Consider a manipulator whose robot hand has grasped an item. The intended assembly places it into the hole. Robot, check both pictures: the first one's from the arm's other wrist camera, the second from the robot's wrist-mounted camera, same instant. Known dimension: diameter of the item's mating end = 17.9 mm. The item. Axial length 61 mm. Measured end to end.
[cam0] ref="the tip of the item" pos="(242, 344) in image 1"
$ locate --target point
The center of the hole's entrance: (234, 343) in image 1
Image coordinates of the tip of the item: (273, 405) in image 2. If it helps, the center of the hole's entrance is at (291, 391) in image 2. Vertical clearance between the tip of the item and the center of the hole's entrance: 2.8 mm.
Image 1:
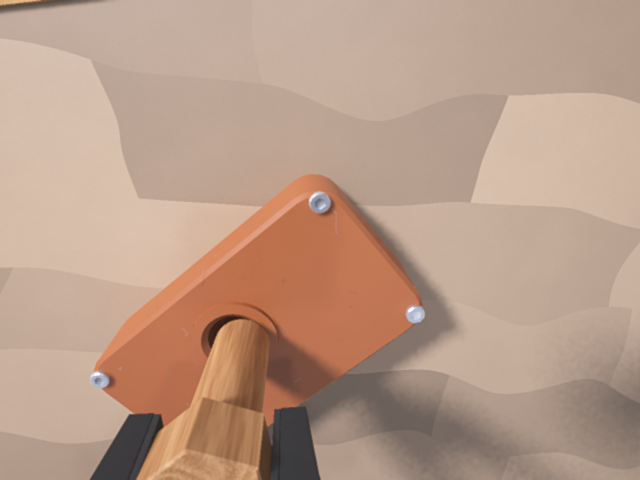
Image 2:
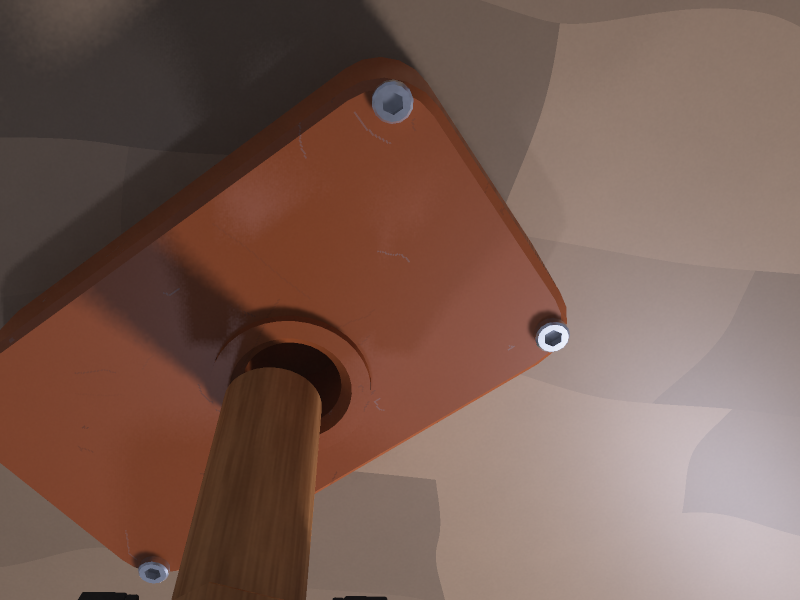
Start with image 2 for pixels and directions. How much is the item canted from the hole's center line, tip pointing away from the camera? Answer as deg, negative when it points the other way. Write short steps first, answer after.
Tip at (273, 405)
30 mm back along its center line: (249, 541)
If it were straight, that would be at (249, 525)
The difference has a component of 16.9 px away from the camera
At about 5.06 px/mm, that's 16.9 / 5.06 = 3.3 mm
Its rear end leans asin(3.3 / 30) = 6° that way, so its tip points toward the camera
Answer: -6
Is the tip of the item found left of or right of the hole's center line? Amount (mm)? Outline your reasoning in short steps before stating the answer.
Tip at (273, 405), hole at (291, 391)
Gap along the axis ≈ 2.8 mm
Pushed straight in, it lands at (274, 396)
Its miss has a component of 15.3 px left
Scale that way ≈ 5.39 px/mm
Offset = 15.3 / 5.39 = 2.8 mm
Answer: Left, 2.8 mm
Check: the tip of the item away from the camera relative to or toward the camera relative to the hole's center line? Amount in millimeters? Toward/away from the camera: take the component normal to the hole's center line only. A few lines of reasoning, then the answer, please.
Image 2: tip at (273, 405), hole at (291, 391)
Image 1: tip at (242, 344), hole at (234, 343)
Let g be the gap along the axis, d the offset away from image 2's camera, and s the offset to the right in image 2
s ≈ -2.8 mm
In image 2 it looks 3.1 mm out along the axis: 0.57 g + 0.82 d + 0.02 s = 3.1
In image 1 it looks -0.1 mm out along the axis: 0.59 g - 0.8 d + 0.09 s = -0.1
Solving: g = 2.8 mm, d = 1.9 mm
Answer: Away, 1.9 mm
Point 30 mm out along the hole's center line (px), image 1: (220, 409)
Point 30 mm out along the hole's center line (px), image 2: (272, 505)
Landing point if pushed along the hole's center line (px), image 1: (243, 339)
